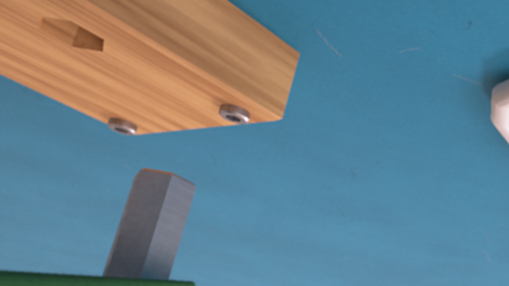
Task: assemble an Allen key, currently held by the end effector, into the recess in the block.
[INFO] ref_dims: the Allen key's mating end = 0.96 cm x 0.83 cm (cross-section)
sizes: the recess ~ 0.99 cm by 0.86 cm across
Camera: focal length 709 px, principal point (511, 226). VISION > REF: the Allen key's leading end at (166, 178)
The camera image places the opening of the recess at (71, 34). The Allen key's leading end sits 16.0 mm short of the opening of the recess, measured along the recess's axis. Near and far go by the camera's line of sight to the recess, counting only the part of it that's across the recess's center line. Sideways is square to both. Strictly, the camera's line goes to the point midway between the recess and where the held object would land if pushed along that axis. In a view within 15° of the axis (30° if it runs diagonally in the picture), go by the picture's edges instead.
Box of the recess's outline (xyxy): [37, 16, 103, 51]

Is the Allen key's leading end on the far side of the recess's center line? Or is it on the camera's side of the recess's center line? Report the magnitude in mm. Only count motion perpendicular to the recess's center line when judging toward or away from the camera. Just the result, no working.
Far side, 3.5 mm

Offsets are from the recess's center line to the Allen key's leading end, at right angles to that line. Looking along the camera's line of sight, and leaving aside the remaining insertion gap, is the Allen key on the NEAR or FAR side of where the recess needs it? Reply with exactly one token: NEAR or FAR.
FAR

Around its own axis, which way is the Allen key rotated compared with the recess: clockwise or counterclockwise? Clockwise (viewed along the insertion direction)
Clockwise

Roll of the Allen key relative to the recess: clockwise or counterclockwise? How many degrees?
Clockwise, 5°

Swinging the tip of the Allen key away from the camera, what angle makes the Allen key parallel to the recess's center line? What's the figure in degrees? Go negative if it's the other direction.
-2
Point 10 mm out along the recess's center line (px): (48, 94)
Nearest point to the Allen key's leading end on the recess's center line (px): (34, 133)

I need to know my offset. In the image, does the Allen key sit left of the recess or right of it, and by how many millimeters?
Right of it, 18.2 mm

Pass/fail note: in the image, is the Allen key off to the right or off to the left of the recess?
Off to the right
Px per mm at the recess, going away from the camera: 2.5
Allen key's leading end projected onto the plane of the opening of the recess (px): (195, 88)
